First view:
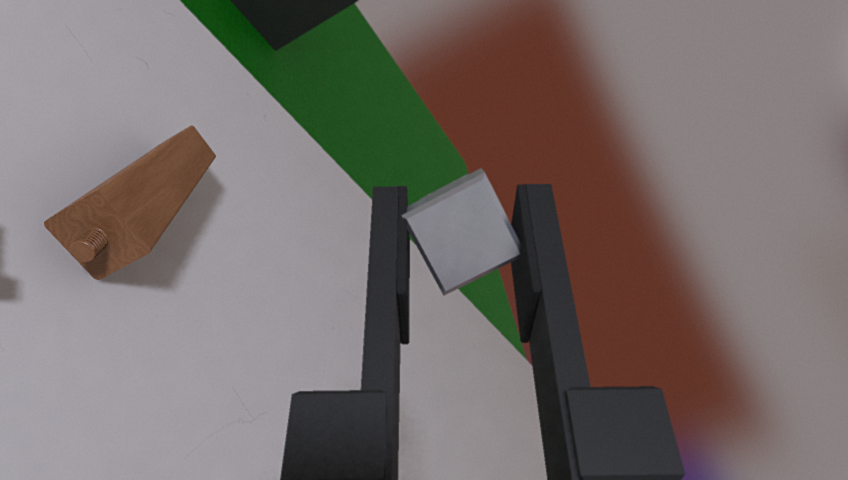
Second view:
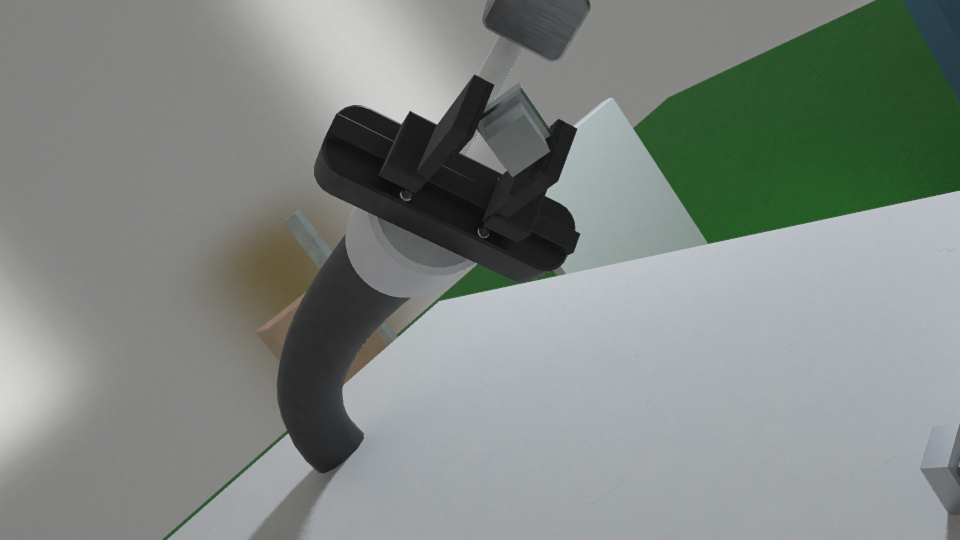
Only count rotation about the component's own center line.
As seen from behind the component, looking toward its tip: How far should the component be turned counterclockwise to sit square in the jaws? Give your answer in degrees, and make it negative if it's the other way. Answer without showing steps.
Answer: -27
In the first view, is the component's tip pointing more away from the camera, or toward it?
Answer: Away
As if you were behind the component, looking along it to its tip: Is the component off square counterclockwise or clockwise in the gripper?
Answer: Counterclockwise
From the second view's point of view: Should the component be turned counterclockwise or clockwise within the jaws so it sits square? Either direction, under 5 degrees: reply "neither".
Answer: Counterclockwise
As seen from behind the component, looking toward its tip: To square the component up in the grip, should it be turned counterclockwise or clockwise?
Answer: Clockwise
